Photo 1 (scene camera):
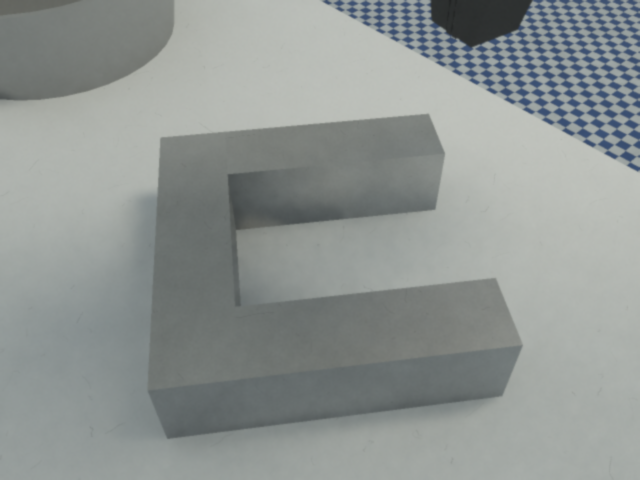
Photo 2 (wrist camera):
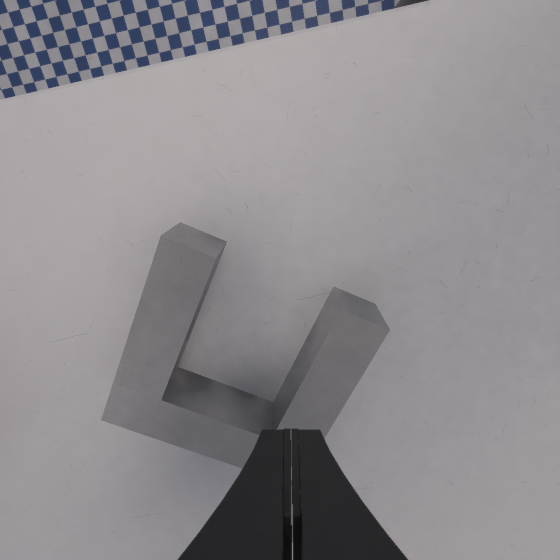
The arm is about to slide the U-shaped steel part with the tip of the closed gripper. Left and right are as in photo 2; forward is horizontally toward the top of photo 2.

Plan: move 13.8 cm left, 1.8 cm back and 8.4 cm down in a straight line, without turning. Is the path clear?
Yes
